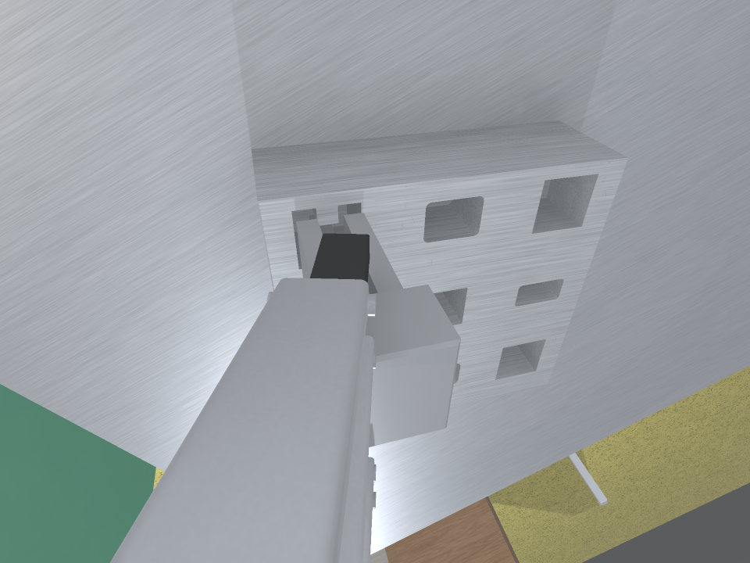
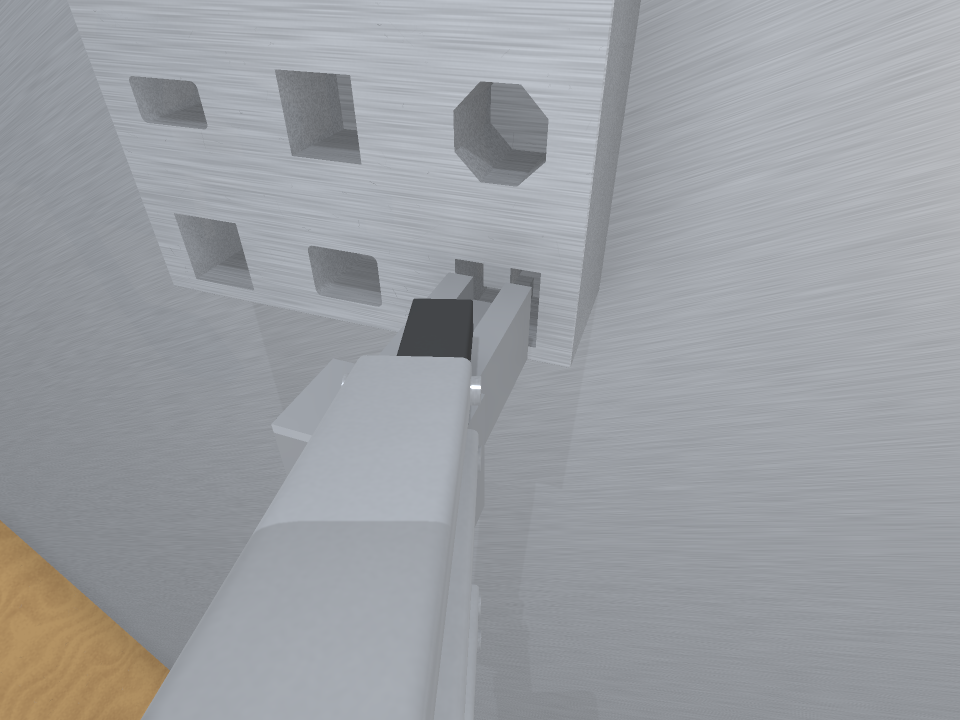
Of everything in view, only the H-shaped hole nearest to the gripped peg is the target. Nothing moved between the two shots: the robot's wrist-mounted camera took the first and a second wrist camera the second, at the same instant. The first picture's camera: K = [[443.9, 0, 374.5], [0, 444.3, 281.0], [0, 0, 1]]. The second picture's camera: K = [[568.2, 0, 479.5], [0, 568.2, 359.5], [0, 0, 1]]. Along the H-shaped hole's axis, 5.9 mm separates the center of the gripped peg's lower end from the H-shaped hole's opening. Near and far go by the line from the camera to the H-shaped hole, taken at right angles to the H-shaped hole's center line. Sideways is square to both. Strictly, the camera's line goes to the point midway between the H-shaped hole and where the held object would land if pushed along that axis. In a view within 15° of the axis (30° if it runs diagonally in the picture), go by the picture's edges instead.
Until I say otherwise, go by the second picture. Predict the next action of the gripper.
It's lined up and straight, so guide it straight in.
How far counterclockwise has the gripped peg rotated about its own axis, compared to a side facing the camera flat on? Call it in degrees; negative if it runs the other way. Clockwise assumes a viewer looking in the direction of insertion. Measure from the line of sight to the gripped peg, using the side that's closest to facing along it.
27
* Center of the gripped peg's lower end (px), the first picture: (331, 244)
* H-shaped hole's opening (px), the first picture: (329, 237)
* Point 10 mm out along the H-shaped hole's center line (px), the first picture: (333, 250)
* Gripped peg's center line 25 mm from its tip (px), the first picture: (345, 281)
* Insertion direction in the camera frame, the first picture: [-0.26, -0.59, 0.77]
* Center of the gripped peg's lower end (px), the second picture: (490, 314)
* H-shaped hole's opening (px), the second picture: (496, 304)
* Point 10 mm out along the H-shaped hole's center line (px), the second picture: (485, 321)
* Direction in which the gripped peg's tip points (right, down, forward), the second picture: [0.34, -0.57, 0.75]
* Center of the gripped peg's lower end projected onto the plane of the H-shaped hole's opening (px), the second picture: (496, 304)
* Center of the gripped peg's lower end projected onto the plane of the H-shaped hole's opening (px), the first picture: (329, 236)
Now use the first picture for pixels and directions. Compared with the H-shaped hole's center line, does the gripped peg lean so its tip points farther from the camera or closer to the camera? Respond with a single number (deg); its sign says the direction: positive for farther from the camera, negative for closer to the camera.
0
